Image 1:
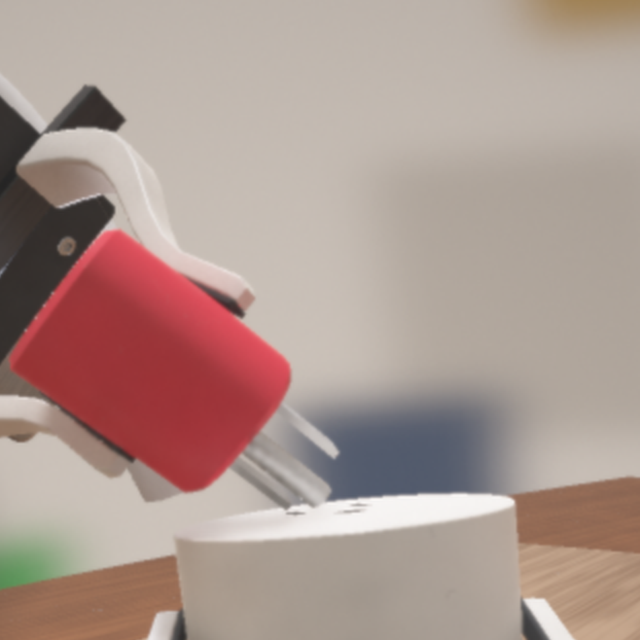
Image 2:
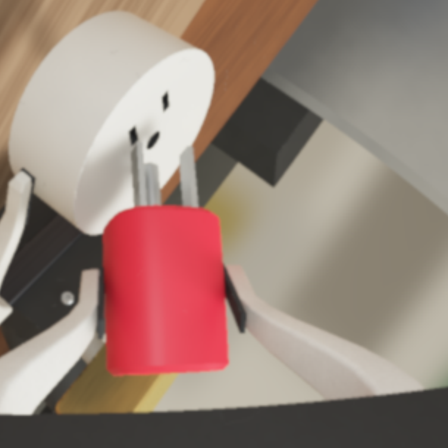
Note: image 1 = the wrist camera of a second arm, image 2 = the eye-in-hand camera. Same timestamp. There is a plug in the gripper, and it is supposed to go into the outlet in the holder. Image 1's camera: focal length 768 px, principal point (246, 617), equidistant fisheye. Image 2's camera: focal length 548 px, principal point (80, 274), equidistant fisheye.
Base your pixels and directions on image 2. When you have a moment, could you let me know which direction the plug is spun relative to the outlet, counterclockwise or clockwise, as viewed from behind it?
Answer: Clockwise

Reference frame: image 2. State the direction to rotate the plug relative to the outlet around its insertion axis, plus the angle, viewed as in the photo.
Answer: counterclockwise, 18°

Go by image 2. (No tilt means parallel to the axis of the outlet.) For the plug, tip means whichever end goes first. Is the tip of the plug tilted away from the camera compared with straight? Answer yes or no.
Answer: yes

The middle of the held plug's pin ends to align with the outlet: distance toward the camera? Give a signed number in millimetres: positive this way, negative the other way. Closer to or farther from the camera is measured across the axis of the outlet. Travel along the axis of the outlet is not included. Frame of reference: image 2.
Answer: 1

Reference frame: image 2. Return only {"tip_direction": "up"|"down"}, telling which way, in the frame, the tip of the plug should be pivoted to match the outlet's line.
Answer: {"tip_direction": "down"}

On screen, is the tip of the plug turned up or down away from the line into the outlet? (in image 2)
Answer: up

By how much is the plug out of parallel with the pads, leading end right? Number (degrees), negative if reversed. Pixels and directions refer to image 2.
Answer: 0

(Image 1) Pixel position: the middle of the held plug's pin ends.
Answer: (315, 486)

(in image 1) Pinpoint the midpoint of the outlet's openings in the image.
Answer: (337, 510)

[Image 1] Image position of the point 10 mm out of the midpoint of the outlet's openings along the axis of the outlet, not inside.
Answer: (331, 454)

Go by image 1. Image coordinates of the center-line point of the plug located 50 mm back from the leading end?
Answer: (80, 308)

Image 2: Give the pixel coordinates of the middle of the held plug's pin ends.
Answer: (155, 156)

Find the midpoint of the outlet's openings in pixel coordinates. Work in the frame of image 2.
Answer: (151, 129)

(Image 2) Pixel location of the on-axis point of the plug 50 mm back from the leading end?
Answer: (166, 354)

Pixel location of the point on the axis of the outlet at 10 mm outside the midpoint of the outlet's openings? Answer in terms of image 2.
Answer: (182, 149)

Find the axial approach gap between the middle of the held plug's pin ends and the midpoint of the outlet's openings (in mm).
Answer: 5 mm

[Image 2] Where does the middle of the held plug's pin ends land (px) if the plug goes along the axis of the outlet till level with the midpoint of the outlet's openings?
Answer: (141, 146)

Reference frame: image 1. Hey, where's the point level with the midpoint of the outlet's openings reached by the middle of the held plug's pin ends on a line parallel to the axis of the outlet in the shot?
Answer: (318, 514)
